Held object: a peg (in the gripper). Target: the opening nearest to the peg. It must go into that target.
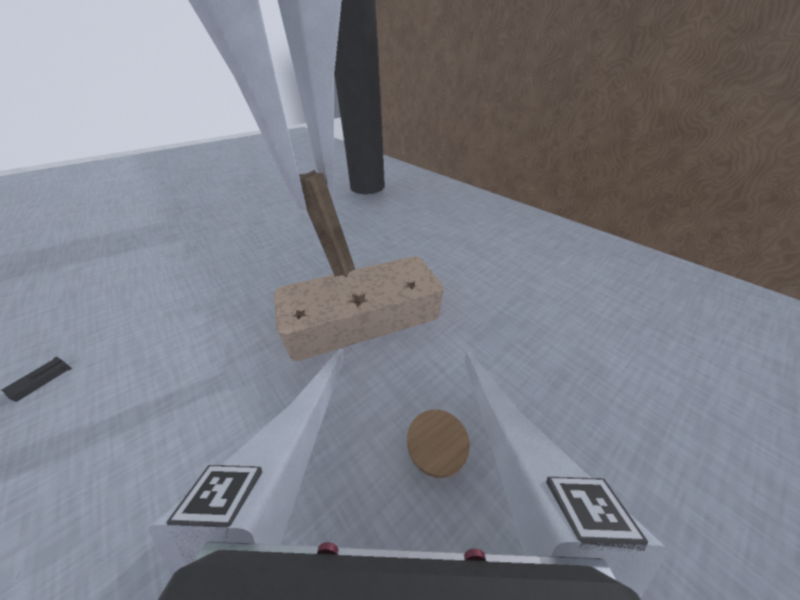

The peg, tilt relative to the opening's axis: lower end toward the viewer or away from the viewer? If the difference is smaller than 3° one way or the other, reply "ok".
ok
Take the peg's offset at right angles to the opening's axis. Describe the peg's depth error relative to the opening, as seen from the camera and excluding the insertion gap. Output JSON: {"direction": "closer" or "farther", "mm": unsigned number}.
{"direction": "farther", "mm": 3}
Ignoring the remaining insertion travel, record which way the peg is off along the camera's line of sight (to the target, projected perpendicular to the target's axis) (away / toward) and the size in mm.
Away, 3 mm
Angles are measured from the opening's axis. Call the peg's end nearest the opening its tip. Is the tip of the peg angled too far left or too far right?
Too far right
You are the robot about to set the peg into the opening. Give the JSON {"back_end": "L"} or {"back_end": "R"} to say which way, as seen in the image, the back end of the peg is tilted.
{"back_end": "L"}
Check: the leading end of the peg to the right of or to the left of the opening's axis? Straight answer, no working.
Left
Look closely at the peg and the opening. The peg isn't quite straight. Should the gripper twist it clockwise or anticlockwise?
clockwise
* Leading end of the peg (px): [344, 271]
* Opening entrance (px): [358, 299]
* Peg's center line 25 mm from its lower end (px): [332, 239]
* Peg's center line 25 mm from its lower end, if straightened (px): [338, 237]
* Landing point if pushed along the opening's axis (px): [349, 297]
